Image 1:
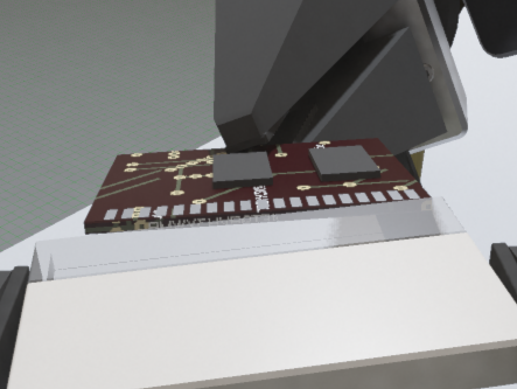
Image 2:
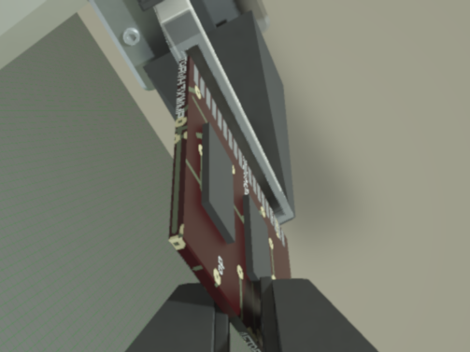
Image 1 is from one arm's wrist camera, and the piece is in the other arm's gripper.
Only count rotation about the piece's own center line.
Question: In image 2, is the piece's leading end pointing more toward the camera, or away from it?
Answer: away
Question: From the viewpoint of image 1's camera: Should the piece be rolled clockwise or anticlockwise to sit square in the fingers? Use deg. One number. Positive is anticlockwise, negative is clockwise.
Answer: 20
